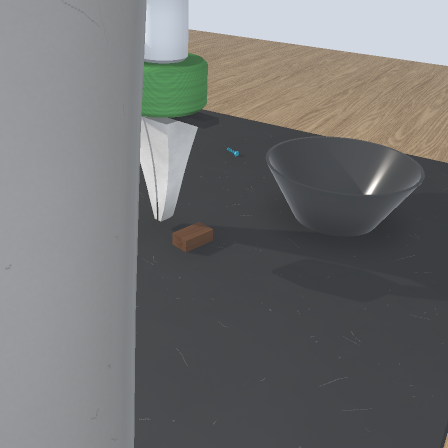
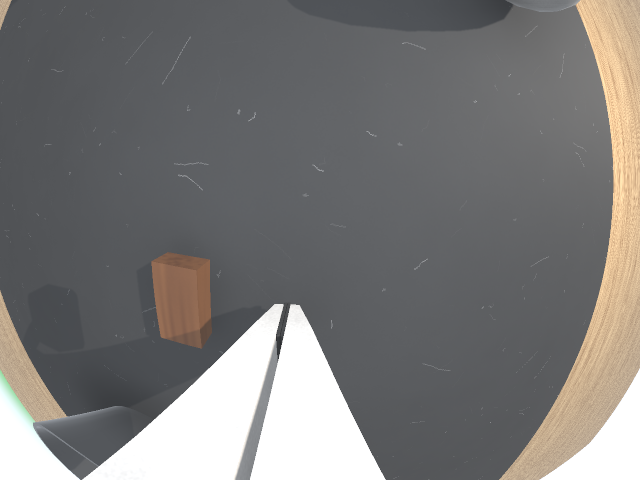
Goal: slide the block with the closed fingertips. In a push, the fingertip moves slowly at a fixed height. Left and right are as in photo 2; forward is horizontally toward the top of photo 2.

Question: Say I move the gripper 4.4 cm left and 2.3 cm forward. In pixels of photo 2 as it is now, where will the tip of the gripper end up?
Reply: [173, 262]

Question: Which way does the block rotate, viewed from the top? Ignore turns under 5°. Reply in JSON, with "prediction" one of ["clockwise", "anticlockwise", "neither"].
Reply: {"prediction": "anticlockwise"}

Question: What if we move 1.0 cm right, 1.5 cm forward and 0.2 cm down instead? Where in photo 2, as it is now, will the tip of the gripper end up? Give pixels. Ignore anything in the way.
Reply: [315, 285]

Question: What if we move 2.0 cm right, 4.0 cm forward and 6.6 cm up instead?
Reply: [424, 333]
